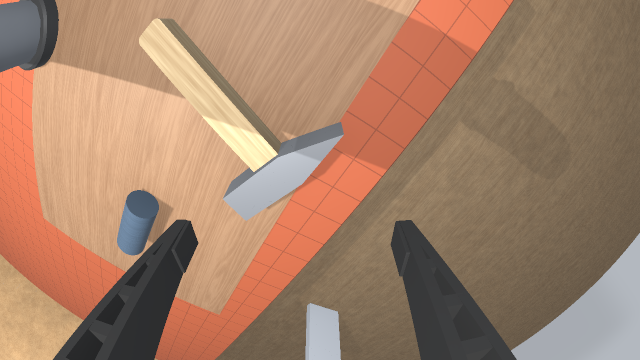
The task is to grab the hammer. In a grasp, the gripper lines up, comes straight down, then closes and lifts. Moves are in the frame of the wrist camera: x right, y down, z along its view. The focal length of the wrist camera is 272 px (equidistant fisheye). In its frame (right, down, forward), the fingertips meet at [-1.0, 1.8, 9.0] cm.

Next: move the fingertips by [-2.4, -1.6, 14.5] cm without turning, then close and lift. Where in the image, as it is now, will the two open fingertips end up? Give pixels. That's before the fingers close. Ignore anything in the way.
[242, 182] and [321, 182]

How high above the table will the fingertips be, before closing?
1.4 cm

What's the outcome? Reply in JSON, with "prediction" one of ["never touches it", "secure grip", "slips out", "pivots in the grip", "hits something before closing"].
{"prediction": "hits something before closing"}
